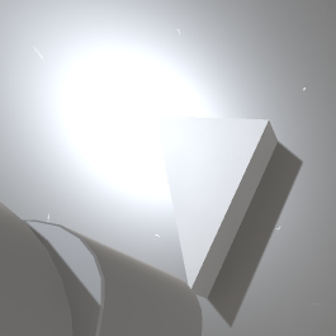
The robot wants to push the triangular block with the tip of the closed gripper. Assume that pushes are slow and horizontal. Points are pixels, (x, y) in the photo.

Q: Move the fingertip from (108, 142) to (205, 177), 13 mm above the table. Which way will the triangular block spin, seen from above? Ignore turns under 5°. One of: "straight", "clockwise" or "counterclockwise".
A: clockwise
